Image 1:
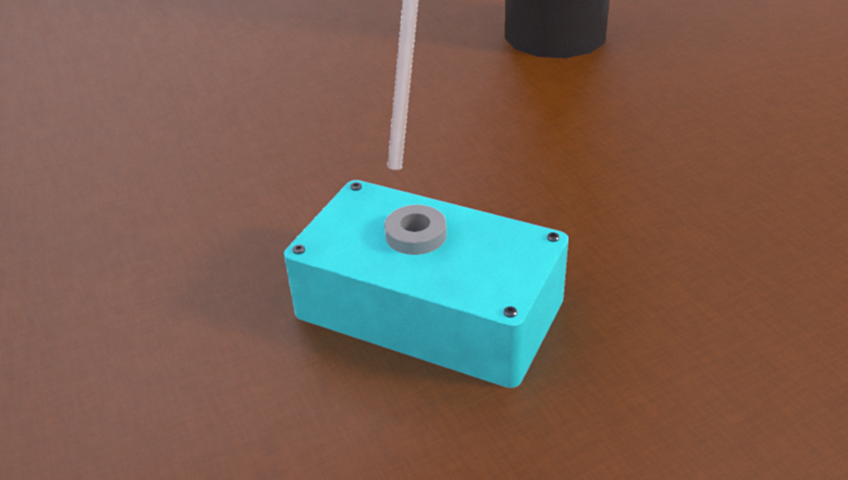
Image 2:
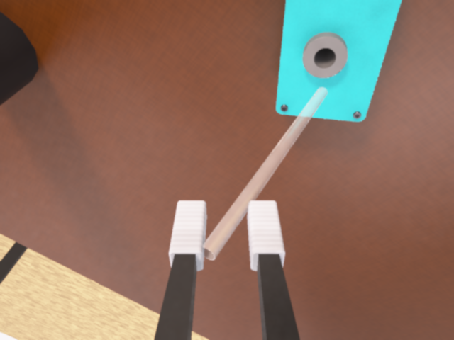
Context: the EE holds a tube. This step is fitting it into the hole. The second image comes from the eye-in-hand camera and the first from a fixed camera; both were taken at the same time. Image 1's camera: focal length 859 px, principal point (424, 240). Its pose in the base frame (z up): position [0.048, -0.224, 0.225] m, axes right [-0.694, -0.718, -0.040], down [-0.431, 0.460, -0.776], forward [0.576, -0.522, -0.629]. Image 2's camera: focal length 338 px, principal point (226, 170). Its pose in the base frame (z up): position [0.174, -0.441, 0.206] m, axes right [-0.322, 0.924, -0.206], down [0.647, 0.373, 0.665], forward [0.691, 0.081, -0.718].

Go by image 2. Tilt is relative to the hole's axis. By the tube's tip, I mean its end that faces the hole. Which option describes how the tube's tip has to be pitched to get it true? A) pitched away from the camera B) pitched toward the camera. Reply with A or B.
B
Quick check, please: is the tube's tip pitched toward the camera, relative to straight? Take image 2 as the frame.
No
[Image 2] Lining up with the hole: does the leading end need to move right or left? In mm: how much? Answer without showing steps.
1.2 mm right
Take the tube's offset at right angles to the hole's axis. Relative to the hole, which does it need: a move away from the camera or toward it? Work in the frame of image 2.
toward
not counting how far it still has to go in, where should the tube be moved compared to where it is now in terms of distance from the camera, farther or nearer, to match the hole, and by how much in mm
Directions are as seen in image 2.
nearer, 7.3 mm
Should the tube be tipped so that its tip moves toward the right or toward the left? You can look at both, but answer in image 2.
Its tip should move toward the left.
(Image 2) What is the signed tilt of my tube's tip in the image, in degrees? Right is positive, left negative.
17°
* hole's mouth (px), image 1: (415, 222)
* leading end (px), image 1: (394, 167)
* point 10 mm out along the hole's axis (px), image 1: (414, 201)
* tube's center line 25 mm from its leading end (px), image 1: (400, 102)
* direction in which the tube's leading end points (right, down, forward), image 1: [-0.10, 0.91, 0.40]
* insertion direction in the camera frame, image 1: [0.04, 0.78, 0.63]
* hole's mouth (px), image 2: (324, 58)
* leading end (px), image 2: (322, 92)
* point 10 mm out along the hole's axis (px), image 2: (324, 66)
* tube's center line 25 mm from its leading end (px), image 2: (305, 115)
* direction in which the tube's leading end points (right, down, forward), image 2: [0.49, -0.59, 0.64]
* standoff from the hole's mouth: 24.0 mm
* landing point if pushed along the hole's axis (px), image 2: (322, 70)
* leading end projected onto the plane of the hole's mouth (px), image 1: (398, 218)
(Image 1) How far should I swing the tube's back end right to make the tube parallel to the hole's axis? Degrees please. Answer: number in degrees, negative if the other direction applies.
-9
